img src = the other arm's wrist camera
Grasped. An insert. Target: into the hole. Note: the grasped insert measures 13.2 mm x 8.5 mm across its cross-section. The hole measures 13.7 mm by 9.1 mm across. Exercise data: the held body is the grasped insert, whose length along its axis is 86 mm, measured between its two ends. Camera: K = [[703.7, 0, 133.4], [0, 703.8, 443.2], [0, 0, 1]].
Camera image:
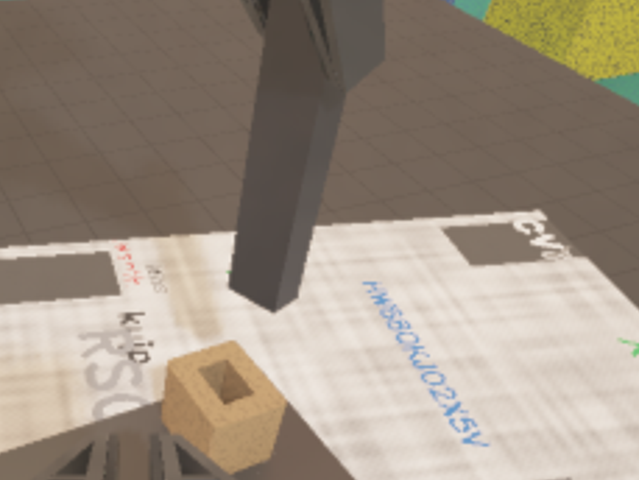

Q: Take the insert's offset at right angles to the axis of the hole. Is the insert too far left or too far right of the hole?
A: right
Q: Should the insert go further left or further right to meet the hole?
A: left
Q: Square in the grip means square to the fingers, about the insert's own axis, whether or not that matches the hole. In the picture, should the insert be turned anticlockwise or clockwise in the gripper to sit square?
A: clockwise
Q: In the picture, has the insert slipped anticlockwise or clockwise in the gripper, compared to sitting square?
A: anticlockwise
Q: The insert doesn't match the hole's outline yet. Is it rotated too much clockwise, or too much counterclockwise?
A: It's rotated too much counterclockwise.
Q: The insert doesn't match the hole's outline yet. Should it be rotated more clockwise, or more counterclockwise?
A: It should be rotated more clockwise.
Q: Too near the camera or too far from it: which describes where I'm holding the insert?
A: Too far from it.
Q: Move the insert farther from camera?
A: No
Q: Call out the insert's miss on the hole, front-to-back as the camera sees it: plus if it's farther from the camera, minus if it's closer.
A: +1.7 mm
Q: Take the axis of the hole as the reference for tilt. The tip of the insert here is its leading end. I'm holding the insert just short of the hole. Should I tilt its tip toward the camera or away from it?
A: Away from the camera.
